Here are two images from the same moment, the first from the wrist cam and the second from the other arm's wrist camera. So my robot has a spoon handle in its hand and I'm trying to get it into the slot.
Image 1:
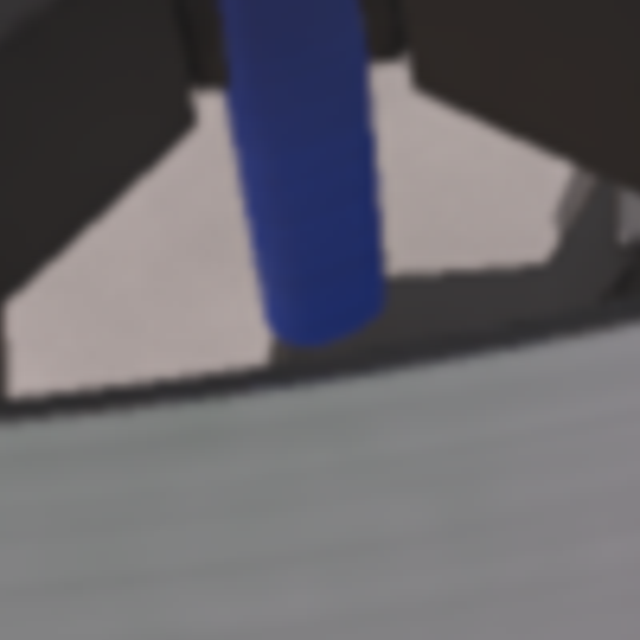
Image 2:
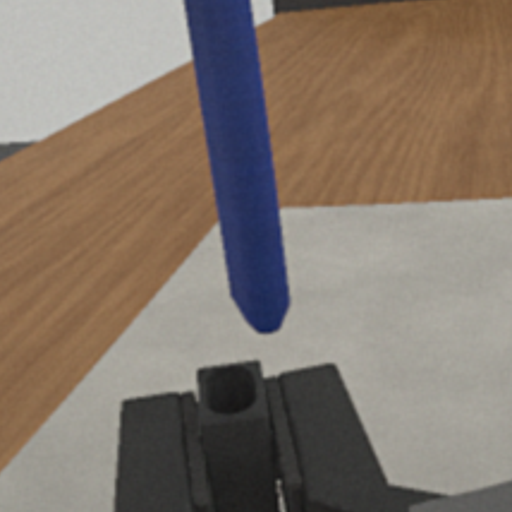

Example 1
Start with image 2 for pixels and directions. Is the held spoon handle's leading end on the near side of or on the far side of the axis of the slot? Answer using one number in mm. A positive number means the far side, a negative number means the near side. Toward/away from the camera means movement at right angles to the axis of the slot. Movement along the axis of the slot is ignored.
1

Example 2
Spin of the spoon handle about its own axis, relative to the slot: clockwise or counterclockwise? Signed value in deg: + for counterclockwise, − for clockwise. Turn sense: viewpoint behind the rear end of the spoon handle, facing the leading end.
24

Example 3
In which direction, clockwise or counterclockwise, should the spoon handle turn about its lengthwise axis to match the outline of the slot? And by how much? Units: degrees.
24° clockwise

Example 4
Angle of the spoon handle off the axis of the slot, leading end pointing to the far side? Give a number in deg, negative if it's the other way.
0

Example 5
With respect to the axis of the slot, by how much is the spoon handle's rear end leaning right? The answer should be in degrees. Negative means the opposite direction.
0
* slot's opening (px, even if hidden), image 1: (341, 426)
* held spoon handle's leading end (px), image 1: (328, 321)
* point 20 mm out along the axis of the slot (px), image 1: (327, 334)
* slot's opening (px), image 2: (230, 389)
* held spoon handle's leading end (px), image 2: (263, 323)
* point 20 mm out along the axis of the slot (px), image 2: (210, 267)
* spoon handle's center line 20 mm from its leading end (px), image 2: (244, 190)
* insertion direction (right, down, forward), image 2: [0.16, 0.93, 0.32]
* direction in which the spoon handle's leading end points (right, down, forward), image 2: [0.16, 0.93, 0.33]
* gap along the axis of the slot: 10 mm
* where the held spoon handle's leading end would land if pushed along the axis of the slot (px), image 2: (271, 380)
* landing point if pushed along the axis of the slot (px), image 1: (335, 366)
